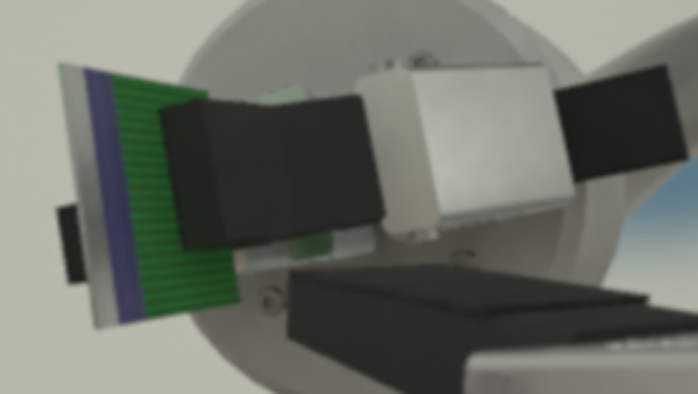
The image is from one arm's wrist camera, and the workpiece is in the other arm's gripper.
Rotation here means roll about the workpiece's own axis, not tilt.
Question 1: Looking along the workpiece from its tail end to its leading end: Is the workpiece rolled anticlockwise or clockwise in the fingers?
anticlockwise
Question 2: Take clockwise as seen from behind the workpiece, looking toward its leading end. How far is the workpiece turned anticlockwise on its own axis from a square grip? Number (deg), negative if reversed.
2
